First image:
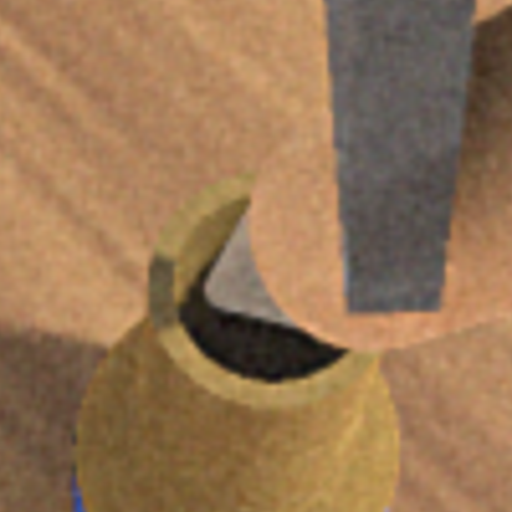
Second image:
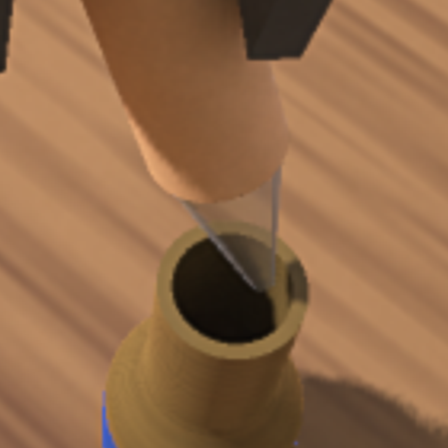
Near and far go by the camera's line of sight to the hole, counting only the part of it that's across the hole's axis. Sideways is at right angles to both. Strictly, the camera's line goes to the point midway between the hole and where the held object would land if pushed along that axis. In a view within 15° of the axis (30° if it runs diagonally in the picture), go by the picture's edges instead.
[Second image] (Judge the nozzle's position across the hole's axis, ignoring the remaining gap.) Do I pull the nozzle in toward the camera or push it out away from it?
Pull it in toward the camera, 1 mm.
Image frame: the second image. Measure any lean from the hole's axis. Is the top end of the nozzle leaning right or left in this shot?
Left.
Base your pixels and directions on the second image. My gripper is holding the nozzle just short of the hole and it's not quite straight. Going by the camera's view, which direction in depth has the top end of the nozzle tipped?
Away from the camera
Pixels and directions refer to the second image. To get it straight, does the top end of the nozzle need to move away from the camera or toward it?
Toward
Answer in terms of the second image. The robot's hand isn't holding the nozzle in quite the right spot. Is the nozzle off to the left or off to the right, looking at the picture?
It's off to the right.
